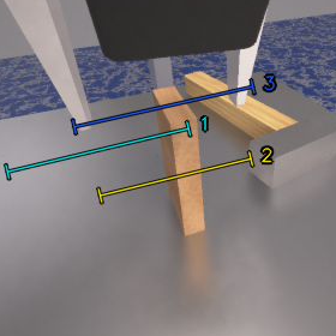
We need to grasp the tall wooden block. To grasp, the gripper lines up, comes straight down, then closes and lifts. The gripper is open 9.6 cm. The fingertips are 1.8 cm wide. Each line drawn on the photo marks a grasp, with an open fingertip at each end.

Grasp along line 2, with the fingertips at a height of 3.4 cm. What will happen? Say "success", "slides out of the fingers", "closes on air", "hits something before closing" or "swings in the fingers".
success
